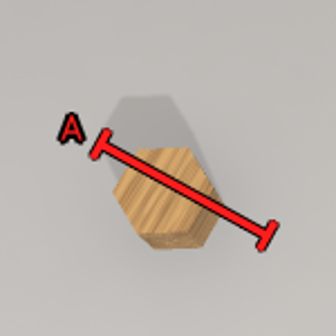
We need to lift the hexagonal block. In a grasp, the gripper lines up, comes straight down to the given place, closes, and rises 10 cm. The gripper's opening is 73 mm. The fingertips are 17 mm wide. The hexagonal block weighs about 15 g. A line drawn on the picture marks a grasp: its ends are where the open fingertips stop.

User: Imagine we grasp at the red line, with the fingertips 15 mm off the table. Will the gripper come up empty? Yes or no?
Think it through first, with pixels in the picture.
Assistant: Open fingertips: (100, 144) and (267, 235)
Way in: clear.
The fingers overlap it by 13 mm from their tips.
Width at the pads: 30 mm
Once gripped, the pads press on it head-on.
Weight: about 15 g
Center of mass: (170, 199), 6 mm horizontally from the middle of where it's gripped
The pads can hold that.
Answer: No
